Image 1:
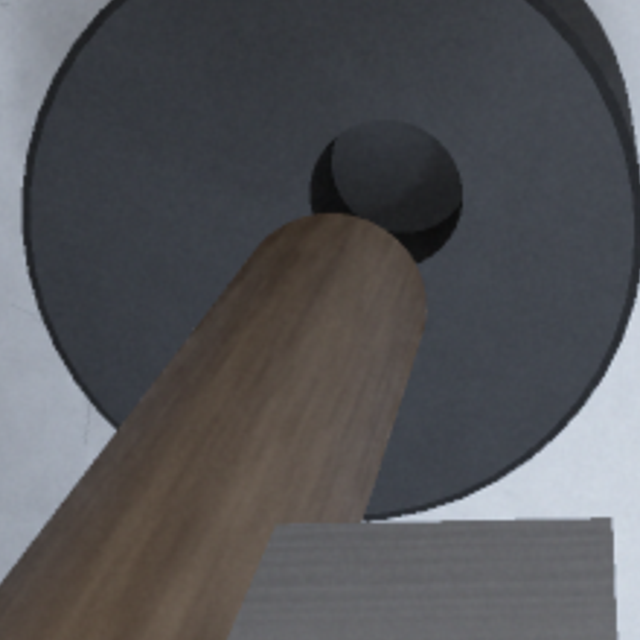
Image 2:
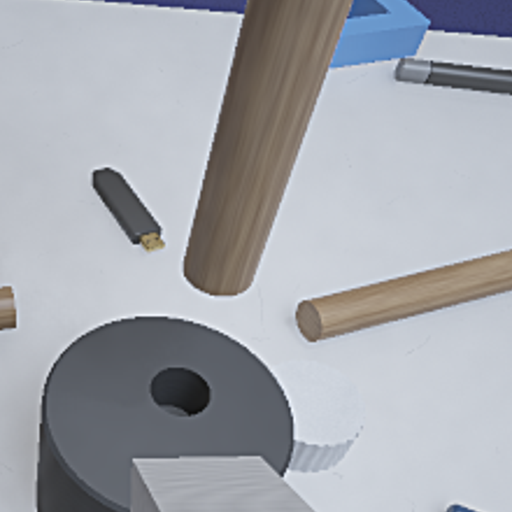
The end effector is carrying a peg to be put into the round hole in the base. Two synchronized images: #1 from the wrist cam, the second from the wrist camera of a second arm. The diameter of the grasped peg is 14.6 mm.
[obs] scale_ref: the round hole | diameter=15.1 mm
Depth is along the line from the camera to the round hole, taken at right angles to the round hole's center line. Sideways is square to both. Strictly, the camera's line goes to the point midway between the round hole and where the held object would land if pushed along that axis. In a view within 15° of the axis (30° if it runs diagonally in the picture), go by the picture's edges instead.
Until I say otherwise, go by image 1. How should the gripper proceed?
It's lined up and straight, so slide it straight in.
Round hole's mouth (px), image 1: [386, 195]
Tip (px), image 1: [332, 305]
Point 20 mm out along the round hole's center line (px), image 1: [363, 239]
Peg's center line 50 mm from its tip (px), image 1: [207, 545]
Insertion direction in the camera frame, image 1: [-0.05, -0.21, 0.98]
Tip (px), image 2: [217, 270]
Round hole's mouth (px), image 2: [180, 391]
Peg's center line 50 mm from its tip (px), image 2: [286, 41]
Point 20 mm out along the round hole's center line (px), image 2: [195, 340]
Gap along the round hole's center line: 42.6 mm
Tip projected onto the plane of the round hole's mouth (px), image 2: [181, 391]
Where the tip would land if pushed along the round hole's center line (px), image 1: [387, 197]
